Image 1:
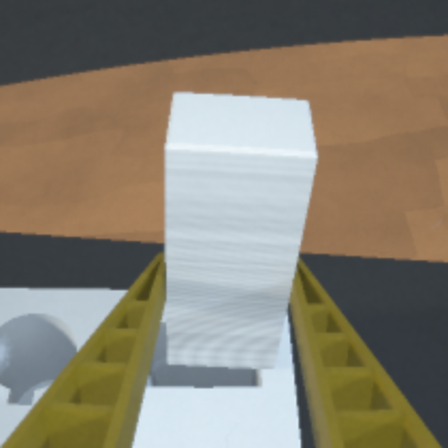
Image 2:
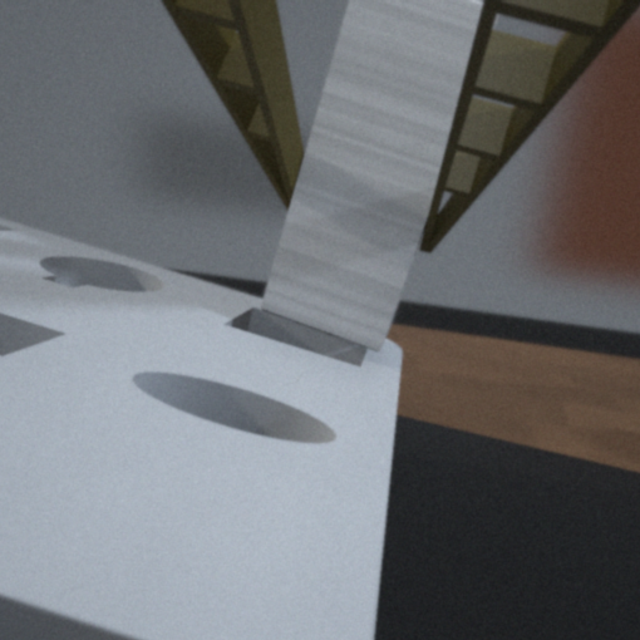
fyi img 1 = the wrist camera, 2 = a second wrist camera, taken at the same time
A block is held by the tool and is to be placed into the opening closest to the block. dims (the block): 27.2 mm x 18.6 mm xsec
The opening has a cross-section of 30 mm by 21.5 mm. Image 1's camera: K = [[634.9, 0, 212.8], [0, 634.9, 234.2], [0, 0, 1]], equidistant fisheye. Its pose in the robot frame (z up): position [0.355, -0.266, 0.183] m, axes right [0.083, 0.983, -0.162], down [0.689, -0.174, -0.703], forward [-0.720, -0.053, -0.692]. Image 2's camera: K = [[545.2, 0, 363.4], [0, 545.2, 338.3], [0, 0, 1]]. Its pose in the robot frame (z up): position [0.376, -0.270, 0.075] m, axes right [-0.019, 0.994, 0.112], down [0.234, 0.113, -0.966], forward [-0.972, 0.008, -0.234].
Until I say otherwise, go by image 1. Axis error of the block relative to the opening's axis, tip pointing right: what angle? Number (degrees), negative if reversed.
-2
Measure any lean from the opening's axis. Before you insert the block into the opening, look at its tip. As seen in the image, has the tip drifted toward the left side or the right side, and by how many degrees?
The left side, 2 degrees
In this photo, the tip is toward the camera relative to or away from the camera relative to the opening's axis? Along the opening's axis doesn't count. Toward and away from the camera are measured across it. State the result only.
Away
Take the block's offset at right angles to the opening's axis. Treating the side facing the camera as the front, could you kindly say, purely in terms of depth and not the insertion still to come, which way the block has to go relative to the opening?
Toward the front
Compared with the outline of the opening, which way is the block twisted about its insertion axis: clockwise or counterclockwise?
It's twisted clockwise.
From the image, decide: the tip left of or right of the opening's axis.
Right
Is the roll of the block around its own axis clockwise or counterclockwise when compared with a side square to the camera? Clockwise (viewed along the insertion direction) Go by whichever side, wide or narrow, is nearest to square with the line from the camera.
Counterclockwise
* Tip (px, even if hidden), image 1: (221, 339)
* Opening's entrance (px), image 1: (203, 353)
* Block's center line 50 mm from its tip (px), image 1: (235, 195)
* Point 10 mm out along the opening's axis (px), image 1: (203, 331)
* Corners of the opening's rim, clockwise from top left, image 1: (149, 321), (258, 321), (262, 387), (145, 387)
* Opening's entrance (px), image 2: (302, 334)
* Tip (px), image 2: (327, 324)
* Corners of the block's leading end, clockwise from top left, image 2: (263, 311), (285, 300), (384, 335), (376, 352)
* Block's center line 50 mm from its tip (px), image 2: (399, 100)
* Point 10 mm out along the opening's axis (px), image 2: (313, 292)
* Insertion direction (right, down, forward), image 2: [-0.28, 0.93, 0.24]
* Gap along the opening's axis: 3.5 mm
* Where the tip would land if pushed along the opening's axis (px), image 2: (323, 338)
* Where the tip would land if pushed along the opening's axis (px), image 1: (221, 347)
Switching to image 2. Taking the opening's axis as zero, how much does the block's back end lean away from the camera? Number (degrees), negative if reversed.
0
